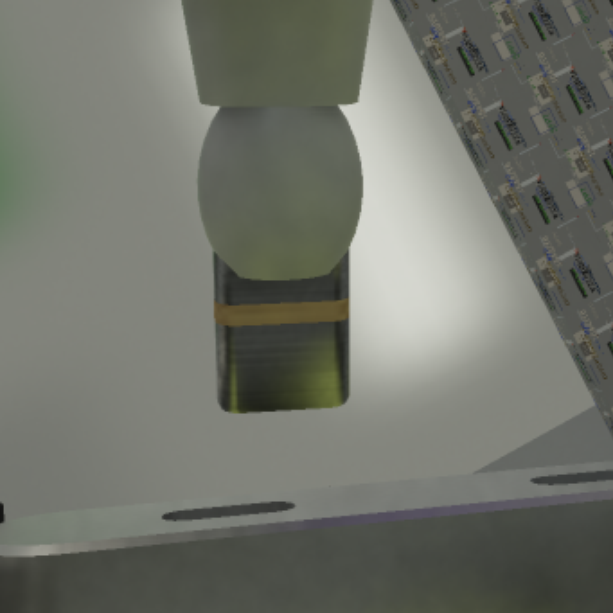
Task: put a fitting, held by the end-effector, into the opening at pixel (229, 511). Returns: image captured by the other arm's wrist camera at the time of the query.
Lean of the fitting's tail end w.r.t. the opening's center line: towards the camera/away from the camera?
Towards
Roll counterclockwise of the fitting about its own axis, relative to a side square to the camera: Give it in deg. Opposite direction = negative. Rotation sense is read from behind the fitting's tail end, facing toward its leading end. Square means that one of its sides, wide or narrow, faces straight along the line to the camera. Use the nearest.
5
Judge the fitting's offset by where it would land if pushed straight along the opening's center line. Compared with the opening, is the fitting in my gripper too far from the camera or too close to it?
It's too close to the camera.
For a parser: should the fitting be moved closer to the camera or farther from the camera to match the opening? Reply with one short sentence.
It should be moved farther from the camera.
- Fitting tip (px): [283, 402]
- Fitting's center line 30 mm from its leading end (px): [279, 49]
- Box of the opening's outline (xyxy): [161, 501, 295, 520]
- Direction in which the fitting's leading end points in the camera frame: [-0.01, 0.97, 0.24]
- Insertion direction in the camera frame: [0.05, 1.00, -0.03]
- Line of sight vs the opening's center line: 80 deg
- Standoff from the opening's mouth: 12 mm
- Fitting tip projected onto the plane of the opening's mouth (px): [290, 537]
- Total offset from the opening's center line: 16 mm
